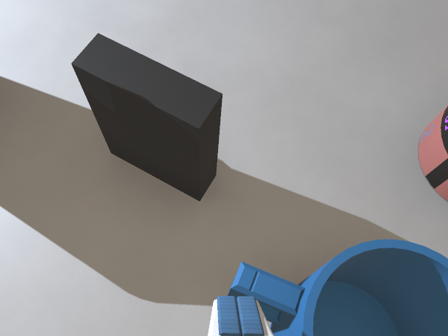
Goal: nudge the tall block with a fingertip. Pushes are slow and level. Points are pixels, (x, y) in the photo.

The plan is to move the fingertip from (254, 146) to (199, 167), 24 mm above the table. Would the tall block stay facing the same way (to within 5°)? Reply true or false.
false
